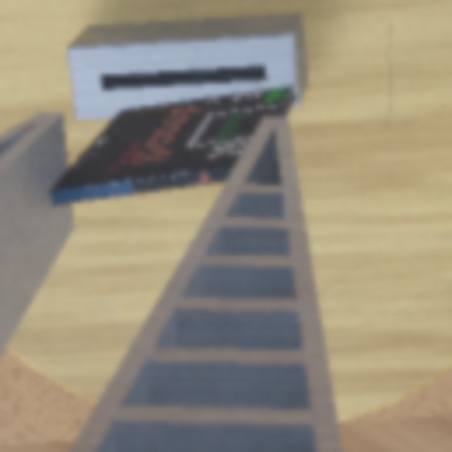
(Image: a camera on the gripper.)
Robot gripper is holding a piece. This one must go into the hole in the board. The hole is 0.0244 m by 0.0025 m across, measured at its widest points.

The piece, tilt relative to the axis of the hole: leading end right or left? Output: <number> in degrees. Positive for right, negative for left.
2
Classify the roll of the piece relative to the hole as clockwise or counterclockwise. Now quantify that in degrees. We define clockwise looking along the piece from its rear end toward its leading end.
5 deg counterclockwise
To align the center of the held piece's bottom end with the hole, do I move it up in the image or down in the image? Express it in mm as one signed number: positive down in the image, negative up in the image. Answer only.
0.6
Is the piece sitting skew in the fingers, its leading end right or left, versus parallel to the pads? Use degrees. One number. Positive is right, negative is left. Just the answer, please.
-1
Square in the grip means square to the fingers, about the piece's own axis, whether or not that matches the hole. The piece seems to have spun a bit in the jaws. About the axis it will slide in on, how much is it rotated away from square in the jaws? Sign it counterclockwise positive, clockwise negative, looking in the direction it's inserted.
9°
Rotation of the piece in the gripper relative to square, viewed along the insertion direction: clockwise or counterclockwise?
Counterclockwise
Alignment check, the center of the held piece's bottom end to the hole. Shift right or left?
Left
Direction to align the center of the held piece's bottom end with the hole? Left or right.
Left
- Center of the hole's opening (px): [183, 77]
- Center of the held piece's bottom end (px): [208, 103]
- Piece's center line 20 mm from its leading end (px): [175, 150]
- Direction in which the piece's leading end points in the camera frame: [-0.01, -0.27, 0.96]
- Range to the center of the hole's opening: 21.5 cm
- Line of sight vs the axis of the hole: 19 deg
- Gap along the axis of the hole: 15.5 mm
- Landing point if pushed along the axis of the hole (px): [226, 73]
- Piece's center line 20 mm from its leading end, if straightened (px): [182, 150]
